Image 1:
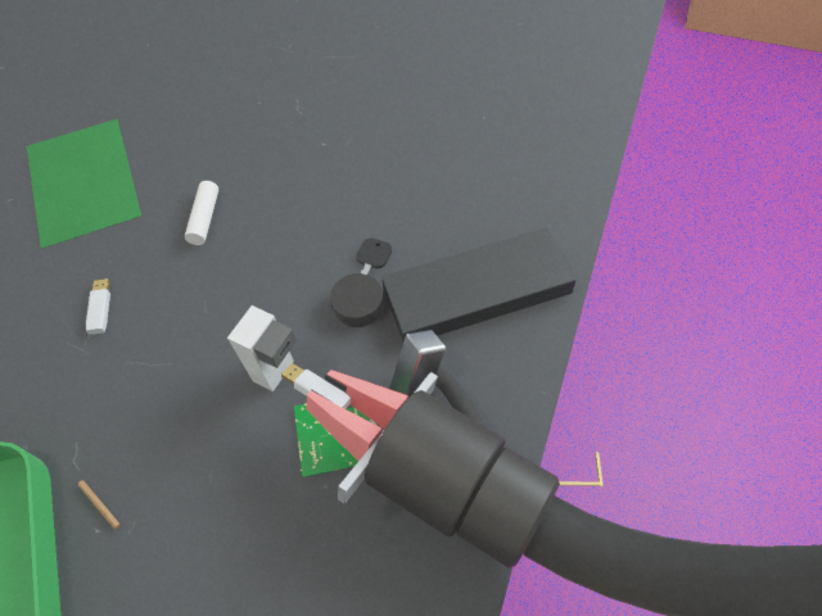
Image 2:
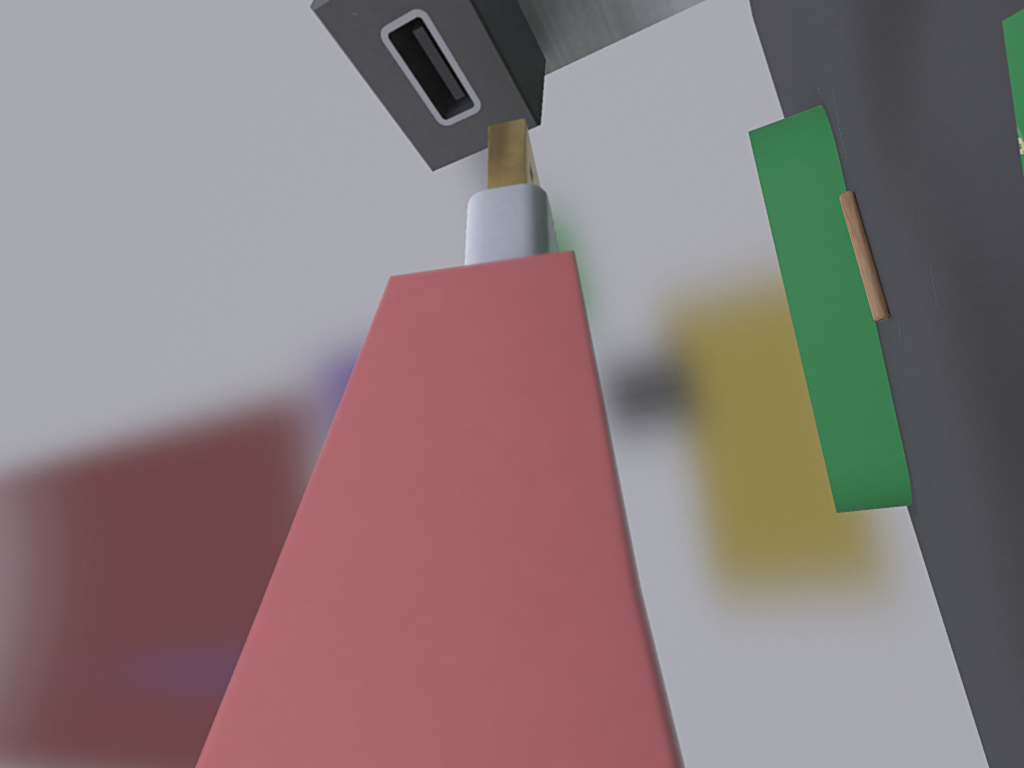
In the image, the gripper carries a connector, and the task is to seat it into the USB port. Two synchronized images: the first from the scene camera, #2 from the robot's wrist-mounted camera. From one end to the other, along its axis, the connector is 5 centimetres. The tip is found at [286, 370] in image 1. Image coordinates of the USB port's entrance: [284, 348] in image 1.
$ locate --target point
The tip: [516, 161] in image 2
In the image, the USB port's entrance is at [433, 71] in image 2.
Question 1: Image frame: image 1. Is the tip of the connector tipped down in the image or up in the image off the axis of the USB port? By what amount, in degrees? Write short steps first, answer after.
Tip at [286, 370]
50 mm back along its center line: [344, 406]
If it were straight, that would be at [347, 400]
The difference has a component of 6.8 px down in the image
At about 1.5 px/mm, that's 6.8 / 1.5 = 4.5 mm
Its back end leans asin(4.5 / 50) = 5° that way, so its tip points up in the image
Final answer: 5° up

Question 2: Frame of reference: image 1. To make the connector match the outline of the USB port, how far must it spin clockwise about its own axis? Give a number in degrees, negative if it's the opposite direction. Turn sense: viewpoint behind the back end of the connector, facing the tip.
-16
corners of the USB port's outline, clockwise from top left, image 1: [289, 340], [290, 343], [280, 357], [279, 354]
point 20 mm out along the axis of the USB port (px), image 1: [308, 360]
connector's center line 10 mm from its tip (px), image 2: [517, 219]
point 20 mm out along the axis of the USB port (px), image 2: [406, 176]
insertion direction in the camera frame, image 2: [0.07, -0.84, 0.54]
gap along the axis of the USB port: 7.4 mm
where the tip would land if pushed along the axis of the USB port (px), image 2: [520, 125]
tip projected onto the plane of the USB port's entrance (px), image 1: [277, 365]

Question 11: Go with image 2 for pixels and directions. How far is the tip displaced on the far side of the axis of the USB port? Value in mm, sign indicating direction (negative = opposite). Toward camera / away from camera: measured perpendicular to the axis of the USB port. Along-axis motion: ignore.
4.5

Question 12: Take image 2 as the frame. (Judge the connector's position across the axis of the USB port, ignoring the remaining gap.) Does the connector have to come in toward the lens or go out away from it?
in
